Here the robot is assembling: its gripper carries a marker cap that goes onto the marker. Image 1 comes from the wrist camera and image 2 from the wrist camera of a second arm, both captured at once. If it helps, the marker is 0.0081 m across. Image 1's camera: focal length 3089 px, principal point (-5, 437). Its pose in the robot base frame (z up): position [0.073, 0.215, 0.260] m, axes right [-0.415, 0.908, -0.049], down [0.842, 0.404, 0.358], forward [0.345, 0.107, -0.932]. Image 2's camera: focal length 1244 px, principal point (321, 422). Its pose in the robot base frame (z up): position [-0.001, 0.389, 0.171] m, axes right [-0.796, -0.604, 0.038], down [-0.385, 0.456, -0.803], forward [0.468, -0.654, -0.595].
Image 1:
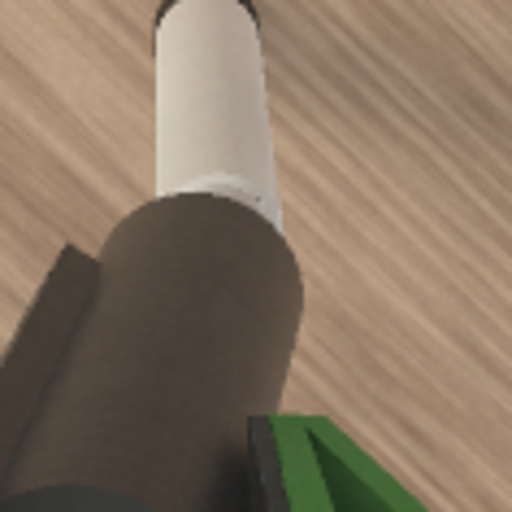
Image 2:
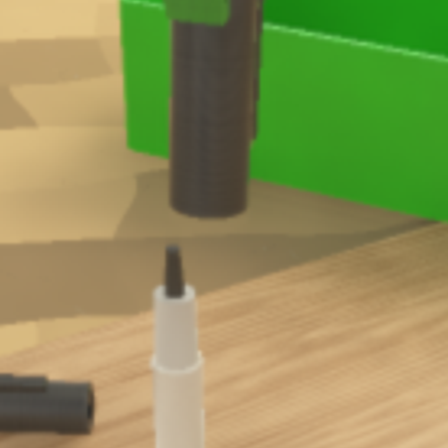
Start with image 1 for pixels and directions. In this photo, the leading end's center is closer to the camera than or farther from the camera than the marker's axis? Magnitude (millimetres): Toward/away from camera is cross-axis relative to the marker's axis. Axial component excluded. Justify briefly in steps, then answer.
Image 1: leading end at (197, 294), marker at (225, 342)
Image 2: leading end at (208, 205), marker at (172, 247)
Let g be the gap along the axis, d the offset away from image 1's camera, and s the offset to the right in image 1
s ≈ -1.7 mm
In image 1 it looks -3.1 mm out along the axis: 0.33 g + 0.94 d + 0.01 s = -3.1
In image 2 it looks 7.0 mm out along the axis: 0.88 g + 0.12 d - 0.46 s = 7.0
Solving: g = 7.9 mm, d = -6.1 mm
=> Closer, 6.1 mm
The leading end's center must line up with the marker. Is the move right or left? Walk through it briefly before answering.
Leading end at (197, 294), marker at (225, 342)
Gap along the axis ≈ 8.0 mm
Pushed straight on, it lands at (195, 256)
Its miss has a component of 25.3 px left
Scale that way ≈ 15.11 px/mm
Offset = 25.3 / 15.11 = 1.7 mm
=> Right
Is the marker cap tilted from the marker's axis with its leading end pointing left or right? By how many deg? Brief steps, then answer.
Leading end at (197, 294)
30 mm back along its center line: (135, 462)
If it were straight, that would be at (203, 469)
The difference has a component of 67.8 px left
At about 18.34 px/mm, that's 67.8 / 18.34 = 3.7 mm
Its back end leans asin(3.7 / 30) = 7° that way, so its leading end points right
=> Right, 7°
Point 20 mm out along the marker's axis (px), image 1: (232, 451)
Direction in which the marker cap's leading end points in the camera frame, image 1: [0.17, -0.35, 0.92]
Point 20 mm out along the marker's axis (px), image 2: (168, 140)
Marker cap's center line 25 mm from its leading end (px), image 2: (212, 58)
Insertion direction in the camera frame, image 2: [-0.04, 0.80, 0.59]
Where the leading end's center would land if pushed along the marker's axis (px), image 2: (208, 247)
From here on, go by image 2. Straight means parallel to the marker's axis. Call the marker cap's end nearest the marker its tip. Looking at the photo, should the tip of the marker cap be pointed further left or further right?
It should be pointed further right.
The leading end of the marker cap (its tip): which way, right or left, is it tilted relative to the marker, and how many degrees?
Left, 3°
